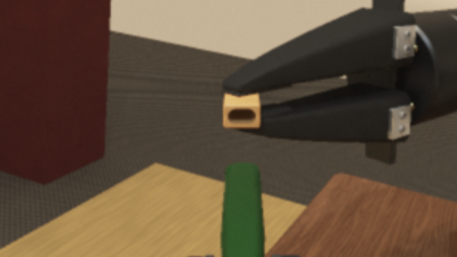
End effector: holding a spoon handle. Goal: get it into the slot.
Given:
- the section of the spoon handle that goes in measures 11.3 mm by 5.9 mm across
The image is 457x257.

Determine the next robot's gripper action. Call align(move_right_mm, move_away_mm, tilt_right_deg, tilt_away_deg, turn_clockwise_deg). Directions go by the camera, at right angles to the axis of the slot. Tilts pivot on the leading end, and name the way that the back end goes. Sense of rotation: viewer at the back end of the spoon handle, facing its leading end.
align(-0.2, -0.3, 0, 0, 0)
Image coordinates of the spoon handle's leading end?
[242, 167]
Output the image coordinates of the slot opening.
[241, 116]
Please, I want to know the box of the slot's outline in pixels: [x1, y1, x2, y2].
[227, 108, 255, 124]
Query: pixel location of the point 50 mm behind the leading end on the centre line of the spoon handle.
[242, 236]
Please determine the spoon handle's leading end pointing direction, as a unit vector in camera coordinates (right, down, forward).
[-0.05, -0.22, 0.97]
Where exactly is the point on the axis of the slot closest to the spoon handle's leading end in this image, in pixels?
[241, 166]
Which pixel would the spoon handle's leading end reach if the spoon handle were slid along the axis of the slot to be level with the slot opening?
[242, 117]
